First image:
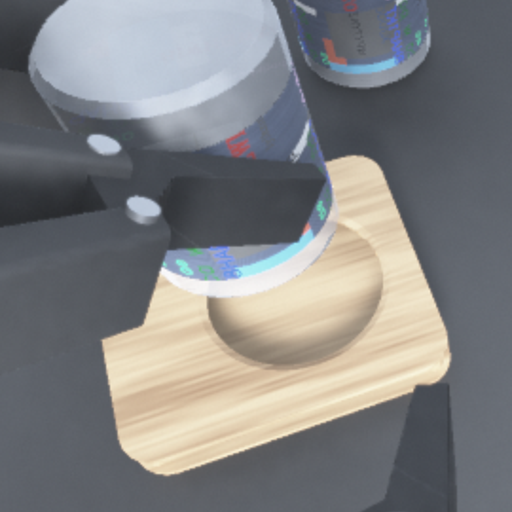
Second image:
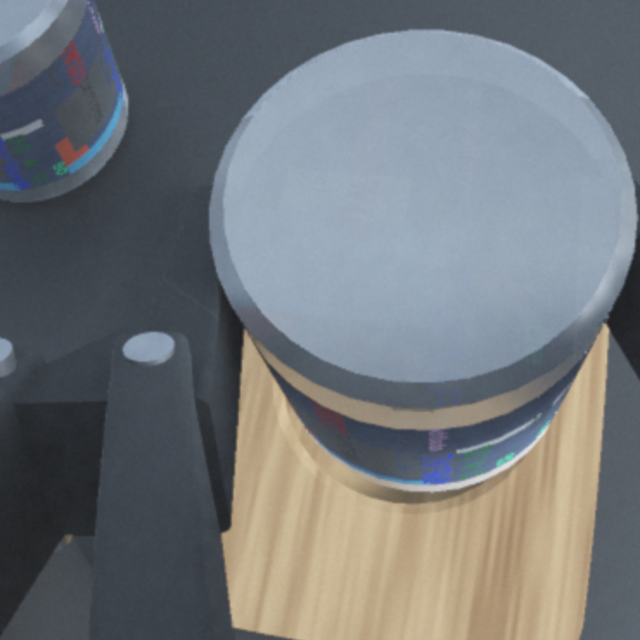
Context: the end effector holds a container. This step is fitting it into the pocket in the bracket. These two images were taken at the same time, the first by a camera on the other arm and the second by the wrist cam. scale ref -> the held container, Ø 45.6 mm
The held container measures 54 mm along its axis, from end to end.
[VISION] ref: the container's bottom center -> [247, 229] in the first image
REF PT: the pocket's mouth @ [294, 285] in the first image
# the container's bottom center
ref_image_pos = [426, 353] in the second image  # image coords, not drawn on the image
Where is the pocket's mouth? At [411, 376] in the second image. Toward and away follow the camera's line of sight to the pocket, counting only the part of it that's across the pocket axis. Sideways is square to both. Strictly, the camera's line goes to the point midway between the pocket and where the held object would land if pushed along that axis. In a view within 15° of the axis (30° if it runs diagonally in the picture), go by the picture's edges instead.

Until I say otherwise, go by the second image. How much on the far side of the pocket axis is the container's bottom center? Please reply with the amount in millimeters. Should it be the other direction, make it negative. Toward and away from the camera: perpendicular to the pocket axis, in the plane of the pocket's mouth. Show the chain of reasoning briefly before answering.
The second image: bottom at [426, 353], pocket at [411, 376]
The first image: bottom at [247, 229], pocket at [294, 285]
Let g be the gap along the axis, d the offset away from the second image's camera, and s the offset to the right in the second image
s ≈ 1.4 mm
In the second image it looks 4.2 mm out along the axis: 0.28 g + 0.96 d - 0.01 s = 4.2
In the first image it looks 16.9 mm out along the axis: 0.59 g - 0.21 d - 0.78 s = 16.9
Solving: g = 29.0 mm, d = -4.1 mm
Answer: -4.1

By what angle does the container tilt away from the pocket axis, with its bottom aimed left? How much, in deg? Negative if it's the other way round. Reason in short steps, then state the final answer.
Bottom at [426, 353]
50 mm back along its center line: [422, 203]
If it were straight, that would be at [469, 214]
The difference has a component of 48.2 px left
At about 9.39 px/mm, that's 48.2 / 9.39 = 5.1 mm
Its back end leans asin(5.1 / 50) = 6° that way, so its bottom points right
Answer: -6
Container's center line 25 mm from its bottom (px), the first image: [209, 149]
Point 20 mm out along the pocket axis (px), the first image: [274, 243]
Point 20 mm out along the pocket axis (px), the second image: [420, 345]
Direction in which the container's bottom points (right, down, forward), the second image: [0.08, 0.51, 0.86]
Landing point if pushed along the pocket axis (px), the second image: [412, 397]
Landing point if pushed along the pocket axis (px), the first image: [281, 292]
